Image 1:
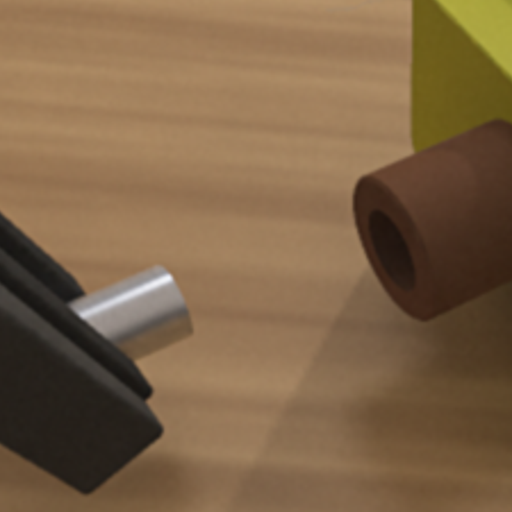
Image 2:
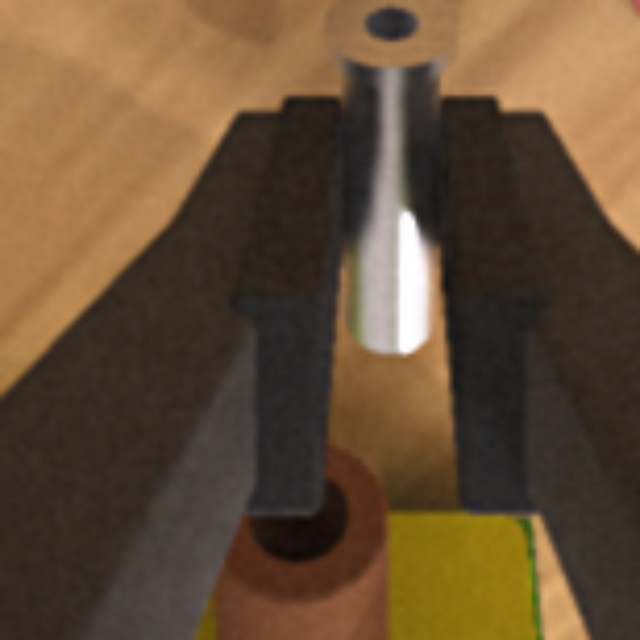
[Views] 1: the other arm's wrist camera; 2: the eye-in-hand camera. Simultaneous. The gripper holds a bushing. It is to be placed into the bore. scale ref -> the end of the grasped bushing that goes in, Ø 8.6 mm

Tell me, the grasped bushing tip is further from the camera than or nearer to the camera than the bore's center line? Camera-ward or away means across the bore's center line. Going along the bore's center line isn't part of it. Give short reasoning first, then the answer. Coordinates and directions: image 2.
Image 2: leading end at (389, 315), bore at (299, 515)
Image 1: leading end at (174, 300), bore at (391, 250)
Let g be the gap along the axis, d the offset away from image 2's camera, and s the offset to the right in image 2
s ≈ 8.9 mm
In image 2 it looks 15.6 mm out along the axis: 0.61 g + 0.79 d - 0.04 s = 15.6
In image 1 it looks 23.9 mm out along the axis: 0.93 g + 0.27 d + 0.23 s = 23.9
Solving: g = 22.7 mm, d = 2.6 mm
Final answer: further
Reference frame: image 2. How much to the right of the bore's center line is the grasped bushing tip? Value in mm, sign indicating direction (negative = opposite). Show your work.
Leading end at (389, 315), bore at (299, 515)
Gap along the axis ≈ 22.6 mm
Pushed straight in, it lands at (389, 485)
Its miss has a component of 90.6 px to the right
Scale that way ≈ 10.22 px/mm
Offset = 90.6 / 10.22 = 8.9 mm
Final answer: 8.9
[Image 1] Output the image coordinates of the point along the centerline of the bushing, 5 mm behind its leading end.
(132, 319)
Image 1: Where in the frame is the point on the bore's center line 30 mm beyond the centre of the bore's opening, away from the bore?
(145, 363)
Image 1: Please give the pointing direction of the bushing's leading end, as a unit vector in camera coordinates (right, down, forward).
[0.82, -0.44, 0.36]
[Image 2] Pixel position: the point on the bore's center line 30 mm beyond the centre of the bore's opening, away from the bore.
(291, 281)
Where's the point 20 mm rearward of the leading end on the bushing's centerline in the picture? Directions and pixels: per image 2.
(390, 145)
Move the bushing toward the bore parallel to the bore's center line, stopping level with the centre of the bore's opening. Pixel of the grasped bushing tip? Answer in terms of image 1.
(351, 222)
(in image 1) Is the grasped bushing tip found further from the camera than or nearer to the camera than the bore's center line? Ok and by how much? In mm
8.0 mm further
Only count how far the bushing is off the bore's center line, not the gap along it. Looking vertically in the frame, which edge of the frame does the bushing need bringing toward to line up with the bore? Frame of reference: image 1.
The bottom edge
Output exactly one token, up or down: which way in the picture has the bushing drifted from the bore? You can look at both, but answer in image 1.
up
